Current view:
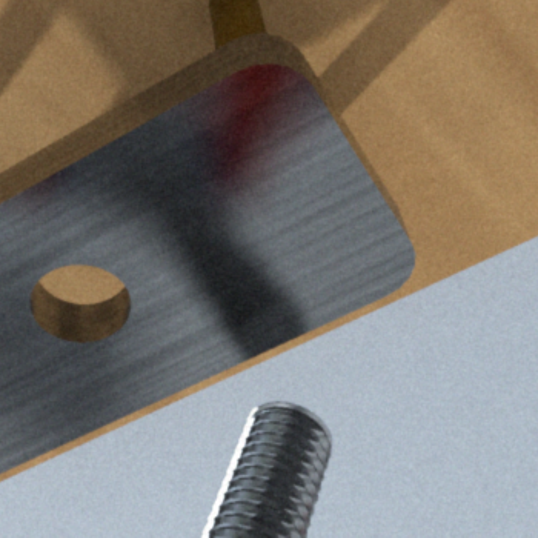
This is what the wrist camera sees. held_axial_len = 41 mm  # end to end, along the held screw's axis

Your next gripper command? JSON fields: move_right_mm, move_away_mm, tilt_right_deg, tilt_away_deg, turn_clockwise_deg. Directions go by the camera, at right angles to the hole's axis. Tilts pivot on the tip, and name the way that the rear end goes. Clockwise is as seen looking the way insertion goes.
{"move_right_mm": -18.4, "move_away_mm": -11.0, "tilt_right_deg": 22, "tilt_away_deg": 0, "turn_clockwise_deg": 0}
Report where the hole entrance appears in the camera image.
(80, 304)
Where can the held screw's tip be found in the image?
(291, 431)
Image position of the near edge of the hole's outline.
(75, 265)
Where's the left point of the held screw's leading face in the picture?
(250, 421)
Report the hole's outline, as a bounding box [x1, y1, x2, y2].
[29, 265, 131, 342]
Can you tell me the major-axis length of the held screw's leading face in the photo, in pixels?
87 px
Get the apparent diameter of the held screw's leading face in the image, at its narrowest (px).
56 px
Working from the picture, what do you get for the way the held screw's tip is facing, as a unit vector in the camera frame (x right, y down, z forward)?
[0.37, -0.52, 0.77]
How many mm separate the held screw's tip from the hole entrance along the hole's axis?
6 mm
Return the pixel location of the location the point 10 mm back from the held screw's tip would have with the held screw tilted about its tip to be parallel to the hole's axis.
(306, 524)
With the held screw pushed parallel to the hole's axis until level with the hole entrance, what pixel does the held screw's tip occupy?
(282, 382)
